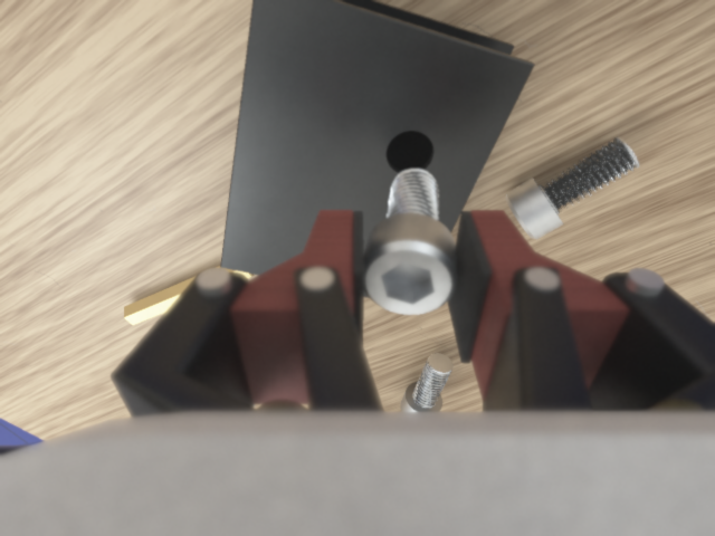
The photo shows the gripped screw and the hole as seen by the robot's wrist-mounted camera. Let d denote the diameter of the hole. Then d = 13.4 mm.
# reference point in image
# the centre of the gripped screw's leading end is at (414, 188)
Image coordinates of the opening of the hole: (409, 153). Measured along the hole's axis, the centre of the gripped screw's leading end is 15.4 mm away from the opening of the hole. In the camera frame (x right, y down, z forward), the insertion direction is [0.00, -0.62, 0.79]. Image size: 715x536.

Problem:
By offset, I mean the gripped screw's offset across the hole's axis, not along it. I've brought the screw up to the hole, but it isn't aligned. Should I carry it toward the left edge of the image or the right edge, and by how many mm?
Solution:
The right edge, 0.7 mm
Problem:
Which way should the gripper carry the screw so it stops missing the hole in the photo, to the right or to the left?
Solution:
It should carry it to the right.
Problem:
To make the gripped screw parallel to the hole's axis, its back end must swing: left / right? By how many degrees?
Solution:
Right, 8°
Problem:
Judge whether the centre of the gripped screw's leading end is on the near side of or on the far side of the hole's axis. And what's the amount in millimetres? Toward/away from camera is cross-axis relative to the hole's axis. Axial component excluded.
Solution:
Far side, 2.3 mm
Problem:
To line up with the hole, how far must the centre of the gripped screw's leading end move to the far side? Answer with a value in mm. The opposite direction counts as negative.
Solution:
-2.3
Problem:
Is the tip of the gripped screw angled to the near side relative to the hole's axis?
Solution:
No
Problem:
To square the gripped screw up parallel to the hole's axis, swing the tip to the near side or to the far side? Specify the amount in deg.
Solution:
Near side, 2°
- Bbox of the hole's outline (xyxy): [386, 130, 433, 175]
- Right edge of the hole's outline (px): (433, 147)
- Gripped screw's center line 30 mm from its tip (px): (409, 260)
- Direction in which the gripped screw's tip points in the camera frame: [0.14, -0.61, 0.78]
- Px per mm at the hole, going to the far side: 3.3
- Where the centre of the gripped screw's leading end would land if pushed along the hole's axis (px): (409, 161)
